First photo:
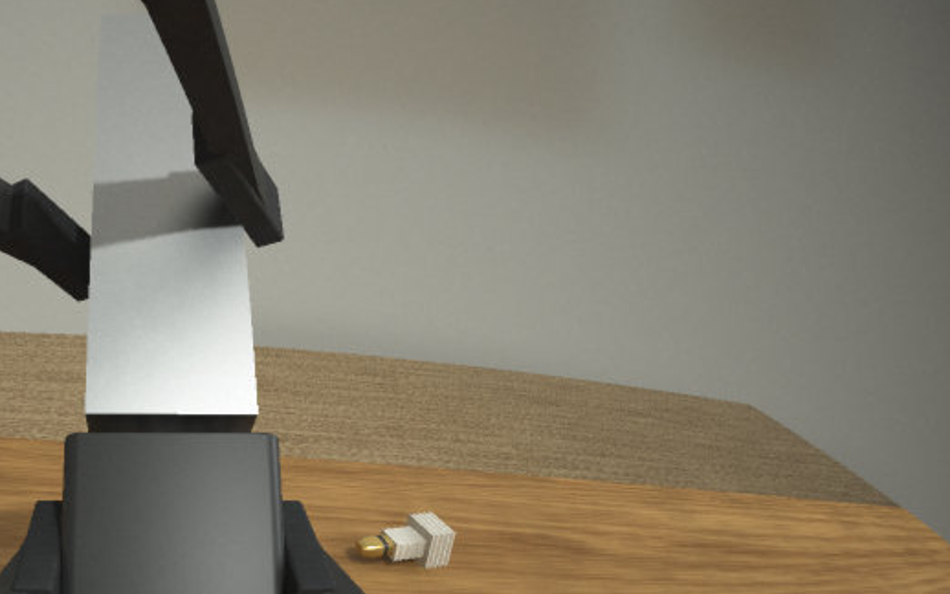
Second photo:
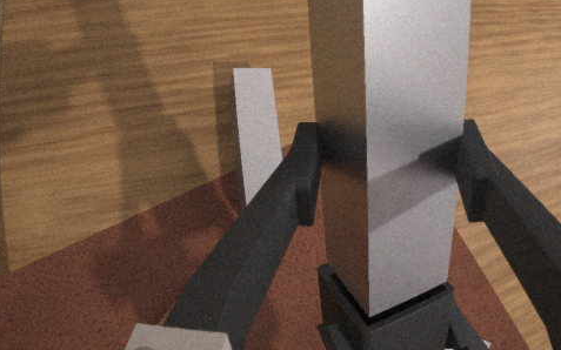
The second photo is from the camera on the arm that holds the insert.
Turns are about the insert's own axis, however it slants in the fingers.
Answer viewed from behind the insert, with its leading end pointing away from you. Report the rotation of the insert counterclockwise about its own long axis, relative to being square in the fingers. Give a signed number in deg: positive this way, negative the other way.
30
